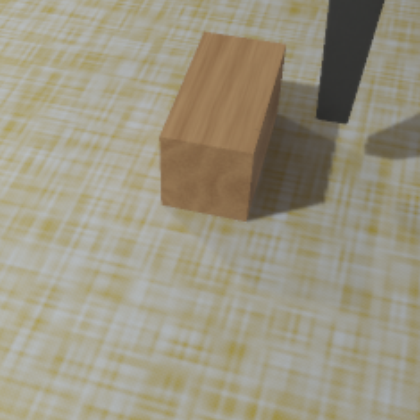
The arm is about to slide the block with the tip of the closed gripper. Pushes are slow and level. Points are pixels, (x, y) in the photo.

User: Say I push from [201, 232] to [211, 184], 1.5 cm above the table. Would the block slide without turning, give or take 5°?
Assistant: Yes.
